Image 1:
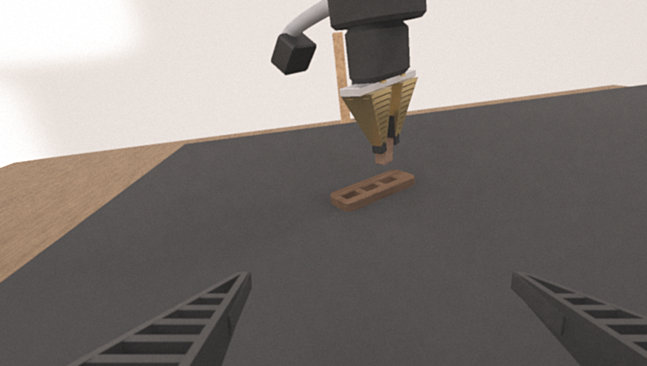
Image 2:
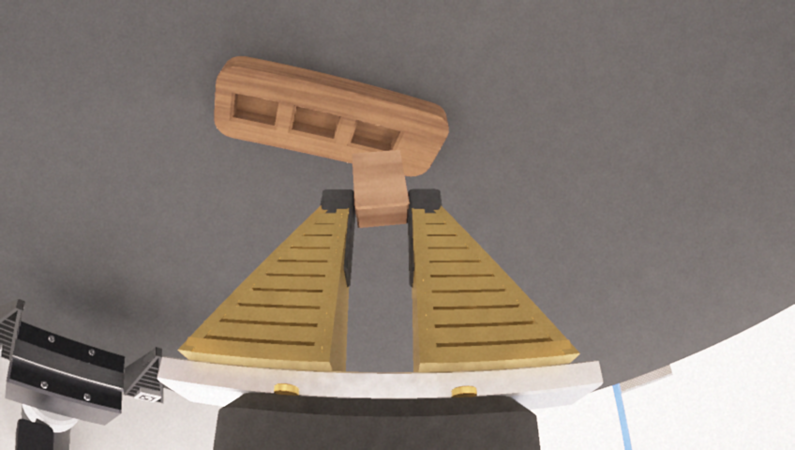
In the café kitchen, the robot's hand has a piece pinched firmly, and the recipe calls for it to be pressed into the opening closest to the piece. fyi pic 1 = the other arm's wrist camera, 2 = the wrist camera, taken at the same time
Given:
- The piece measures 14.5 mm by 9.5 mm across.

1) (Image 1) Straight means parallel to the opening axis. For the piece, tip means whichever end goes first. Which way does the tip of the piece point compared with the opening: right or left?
Left
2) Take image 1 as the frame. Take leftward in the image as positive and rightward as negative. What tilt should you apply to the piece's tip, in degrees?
-5°
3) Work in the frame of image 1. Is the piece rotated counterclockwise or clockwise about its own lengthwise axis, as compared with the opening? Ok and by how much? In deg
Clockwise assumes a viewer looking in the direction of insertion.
19° counterclockwise
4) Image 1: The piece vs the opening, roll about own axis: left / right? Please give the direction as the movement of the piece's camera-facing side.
right
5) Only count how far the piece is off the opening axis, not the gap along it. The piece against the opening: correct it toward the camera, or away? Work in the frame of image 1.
toward the camera
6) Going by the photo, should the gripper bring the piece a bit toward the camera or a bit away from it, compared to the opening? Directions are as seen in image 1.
A bit toward the camera, 2.5 mm.
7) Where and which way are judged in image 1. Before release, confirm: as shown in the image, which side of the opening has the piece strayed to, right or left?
Left
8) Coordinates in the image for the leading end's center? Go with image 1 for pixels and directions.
(383, 162)
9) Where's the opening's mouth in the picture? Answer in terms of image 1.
(388, 179)
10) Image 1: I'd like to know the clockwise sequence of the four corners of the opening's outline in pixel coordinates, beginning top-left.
(378, 180), (390, 175), (398, 178), (385, 183)
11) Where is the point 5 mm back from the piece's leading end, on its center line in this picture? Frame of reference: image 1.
(384, 157)
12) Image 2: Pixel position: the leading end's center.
(376, 161)
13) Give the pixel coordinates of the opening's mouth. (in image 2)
(375, 138)
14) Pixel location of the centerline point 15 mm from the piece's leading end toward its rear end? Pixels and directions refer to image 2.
(380, 198)
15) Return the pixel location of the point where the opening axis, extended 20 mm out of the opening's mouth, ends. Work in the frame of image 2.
(374, 179)
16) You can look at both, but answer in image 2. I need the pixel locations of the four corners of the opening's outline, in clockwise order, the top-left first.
(358, 122), (400, 133), (391, 154), (350, 144)
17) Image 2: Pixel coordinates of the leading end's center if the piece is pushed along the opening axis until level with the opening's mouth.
(376, 130)
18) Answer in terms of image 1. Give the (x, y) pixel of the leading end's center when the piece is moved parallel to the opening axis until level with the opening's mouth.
(384, 178)
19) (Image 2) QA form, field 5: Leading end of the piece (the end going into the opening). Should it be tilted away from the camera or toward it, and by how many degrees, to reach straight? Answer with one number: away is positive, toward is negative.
3°
